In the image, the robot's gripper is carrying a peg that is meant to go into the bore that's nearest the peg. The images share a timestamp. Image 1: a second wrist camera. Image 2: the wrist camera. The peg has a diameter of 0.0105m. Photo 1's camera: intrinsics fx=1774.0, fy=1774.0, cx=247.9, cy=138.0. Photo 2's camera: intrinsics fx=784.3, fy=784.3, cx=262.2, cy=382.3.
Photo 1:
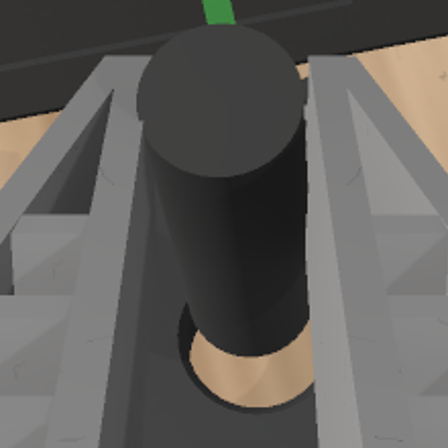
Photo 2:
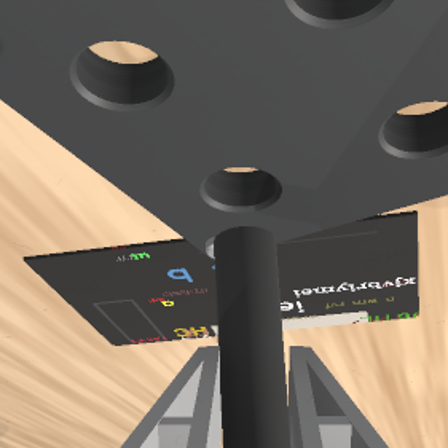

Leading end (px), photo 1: (251, 296)
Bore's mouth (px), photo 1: (257, 335)
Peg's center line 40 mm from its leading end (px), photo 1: (220, 105)
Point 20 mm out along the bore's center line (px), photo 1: (255, 263)
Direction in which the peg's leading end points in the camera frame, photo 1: [0.05, 0.38, 0.92]
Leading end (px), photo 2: (244, 242)
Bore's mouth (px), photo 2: (241, 191)
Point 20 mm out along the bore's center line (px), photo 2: (242, 298)
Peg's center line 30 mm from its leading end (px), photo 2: (255, 413)
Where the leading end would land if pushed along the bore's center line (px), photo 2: (243, 193)
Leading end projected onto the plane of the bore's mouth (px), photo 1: (252, 328)

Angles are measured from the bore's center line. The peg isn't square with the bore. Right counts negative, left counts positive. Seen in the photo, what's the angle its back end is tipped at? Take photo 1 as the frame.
2°

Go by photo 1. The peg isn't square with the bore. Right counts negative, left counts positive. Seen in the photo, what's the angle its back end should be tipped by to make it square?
-2°

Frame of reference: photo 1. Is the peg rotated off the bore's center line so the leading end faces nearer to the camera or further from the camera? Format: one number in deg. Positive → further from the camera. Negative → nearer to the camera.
0

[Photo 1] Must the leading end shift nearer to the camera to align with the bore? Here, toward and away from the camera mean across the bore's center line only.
Yes

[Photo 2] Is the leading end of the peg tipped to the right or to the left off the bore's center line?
Left

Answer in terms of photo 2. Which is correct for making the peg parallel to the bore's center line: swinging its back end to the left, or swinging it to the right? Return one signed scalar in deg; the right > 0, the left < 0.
-2

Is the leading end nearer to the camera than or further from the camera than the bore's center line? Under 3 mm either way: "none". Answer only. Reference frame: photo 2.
none

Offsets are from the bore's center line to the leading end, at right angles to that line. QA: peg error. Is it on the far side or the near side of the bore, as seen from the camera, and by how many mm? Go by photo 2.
Far side, 0.6 mm
